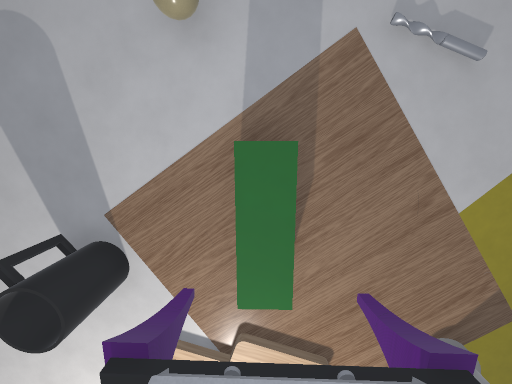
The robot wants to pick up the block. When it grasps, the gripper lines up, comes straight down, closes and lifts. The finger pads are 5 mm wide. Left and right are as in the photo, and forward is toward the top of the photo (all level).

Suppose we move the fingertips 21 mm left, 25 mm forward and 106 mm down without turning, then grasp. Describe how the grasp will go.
A finger hits the block on the way in.

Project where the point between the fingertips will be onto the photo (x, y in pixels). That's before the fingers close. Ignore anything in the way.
(247, 203)

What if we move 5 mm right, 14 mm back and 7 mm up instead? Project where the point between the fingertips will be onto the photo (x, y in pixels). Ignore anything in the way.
(285, 326)

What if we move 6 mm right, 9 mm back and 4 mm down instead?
(284, 303)

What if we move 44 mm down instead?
(271, 255)

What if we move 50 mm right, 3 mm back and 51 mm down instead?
(334, 256)

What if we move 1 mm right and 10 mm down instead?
(275, 283)

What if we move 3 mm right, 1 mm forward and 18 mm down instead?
(278, 273)

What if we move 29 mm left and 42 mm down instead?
(233, 256)
